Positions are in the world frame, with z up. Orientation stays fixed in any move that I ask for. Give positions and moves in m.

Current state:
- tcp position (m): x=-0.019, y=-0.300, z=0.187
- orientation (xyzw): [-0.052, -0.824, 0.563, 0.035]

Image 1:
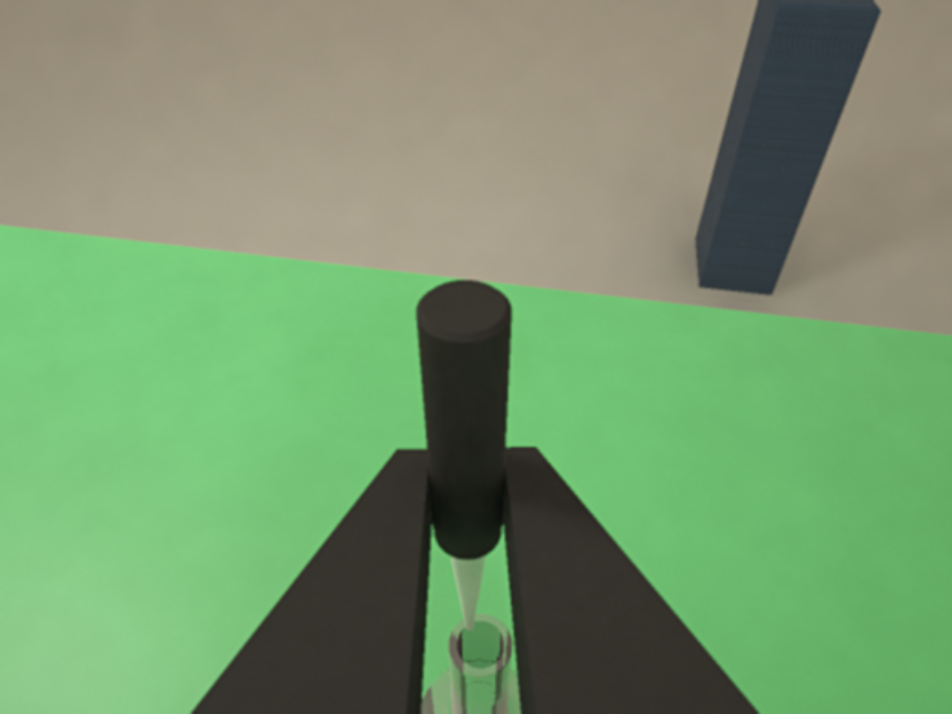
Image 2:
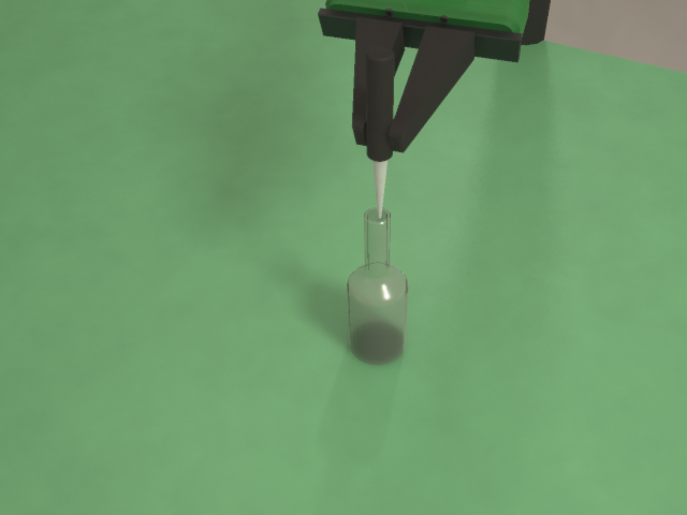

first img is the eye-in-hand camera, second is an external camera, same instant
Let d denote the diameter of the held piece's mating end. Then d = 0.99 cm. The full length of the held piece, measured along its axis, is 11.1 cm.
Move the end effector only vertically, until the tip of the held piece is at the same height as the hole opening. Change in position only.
x=0.000, y=0.000, z=-0.002
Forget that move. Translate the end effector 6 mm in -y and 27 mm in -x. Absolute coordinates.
x=-0.046, y=-0.306, z=0.187
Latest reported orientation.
[-0.052, -0.824, 0.563, 0.035]
